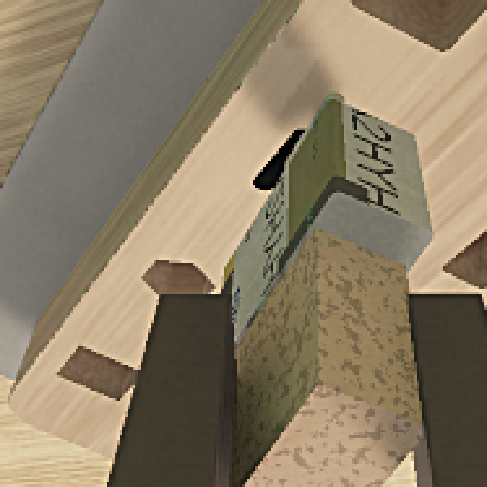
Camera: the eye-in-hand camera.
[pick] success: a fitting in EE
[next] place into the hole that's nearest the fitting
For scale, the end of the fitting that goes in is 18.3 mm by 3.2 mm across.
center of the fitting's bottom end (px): (314, 132)
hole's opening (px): (283, 160)
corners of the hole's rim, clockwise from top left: (298, 125), (319, 135), (268, 193), (249, 184)
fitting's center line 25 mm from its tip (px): (315, 223)
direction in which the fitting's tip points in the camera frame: [0.05, -0.45, 0.89]
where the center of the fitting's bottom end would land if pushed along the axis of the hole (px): (315, 122)

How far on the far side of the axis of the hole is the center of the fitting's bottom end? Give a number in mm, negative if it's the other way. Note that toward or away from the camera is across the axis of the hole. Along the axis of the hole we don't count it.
-11.2

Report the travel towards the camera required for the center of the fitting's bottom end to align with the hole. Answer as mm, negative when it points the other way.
-11.2

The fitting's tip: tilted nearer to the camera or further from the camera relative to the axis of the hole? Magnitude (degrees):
further, 14°

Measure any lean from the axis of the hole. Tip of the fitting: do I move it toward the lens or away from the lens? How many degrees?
Toward the lens, 14°

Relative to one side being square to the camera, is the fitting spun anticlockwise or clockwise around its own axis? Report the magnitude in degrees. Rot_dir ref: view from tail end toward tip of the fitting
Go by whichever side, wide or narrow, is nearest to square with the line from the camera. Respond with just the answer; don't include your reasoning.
clockwise, 29°

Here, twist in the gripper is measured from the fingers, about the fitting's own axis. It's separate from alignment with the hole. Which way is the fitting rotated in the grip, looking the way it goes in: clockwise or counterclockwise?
clockwise

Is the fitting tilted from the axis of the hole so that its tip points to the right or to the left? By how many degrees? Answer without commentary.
left, 5°

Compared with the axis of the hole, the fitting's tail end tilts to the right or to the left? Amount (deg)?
right, 5°
